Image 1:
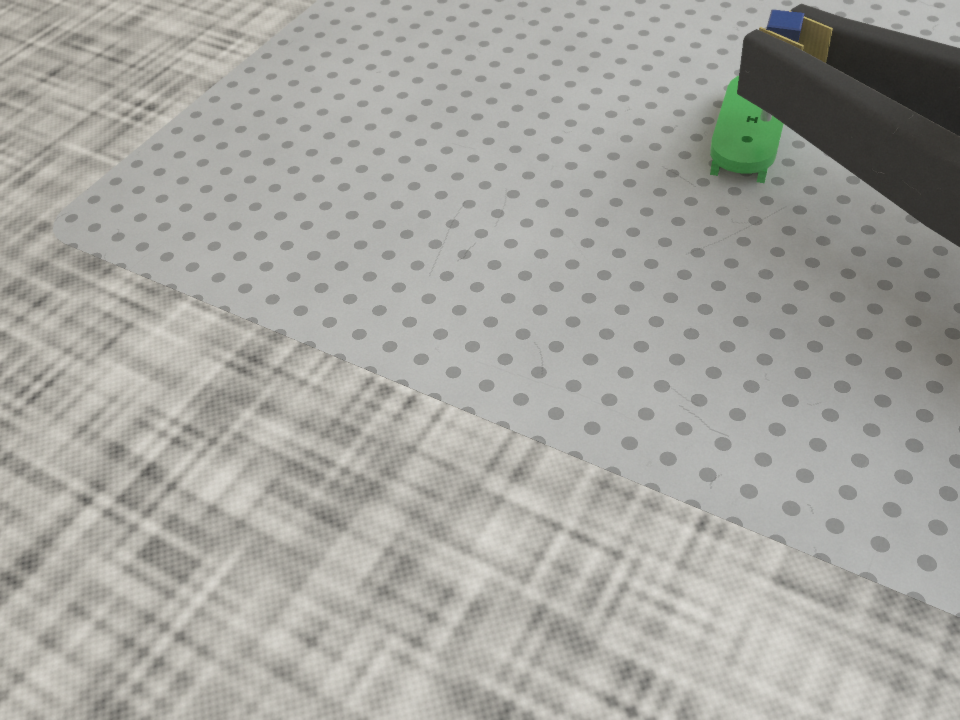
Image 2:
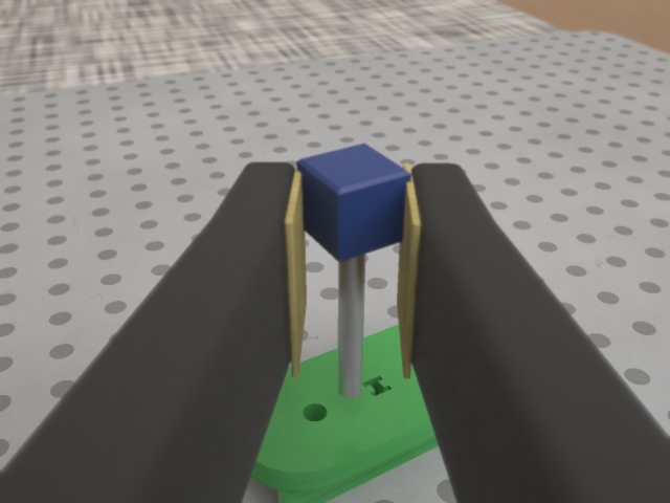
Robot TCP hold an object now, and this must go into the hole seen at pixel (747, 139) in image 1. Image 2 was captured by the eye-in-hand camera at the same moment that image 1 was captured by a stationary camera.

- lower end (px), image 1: (765, 118)
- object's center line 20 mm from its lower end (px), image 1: (775, 71)
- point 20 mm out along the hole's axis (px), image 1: (755, 94)
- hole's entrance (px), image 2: (315, 412)
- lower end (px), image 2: (350, 389)
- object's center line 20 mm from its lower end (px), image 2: (351, 291)
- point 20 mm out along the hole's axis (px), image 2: (312, 321)
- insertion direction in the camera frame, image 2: [0.00, 0.85, 0.53]
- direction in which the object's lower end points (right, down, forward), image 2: [0.00, 0.84, 0.54]
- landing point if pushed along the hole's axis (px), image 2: (349, 423)
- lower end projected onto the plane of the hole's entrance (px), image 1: (762, 135)
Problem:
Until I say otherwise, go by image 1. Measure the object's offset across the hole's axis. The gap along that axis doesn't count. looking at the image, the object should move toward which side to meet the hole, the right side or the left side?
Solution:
the left side
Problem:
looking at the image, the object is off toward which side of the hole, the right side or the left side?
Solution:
the right side
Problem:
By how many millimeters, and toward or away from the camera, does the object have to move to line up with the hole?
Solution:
3.7 mm toward the camera.
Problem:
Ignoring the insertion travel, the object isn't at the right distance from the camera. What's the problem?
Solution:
It's too far from the camera.
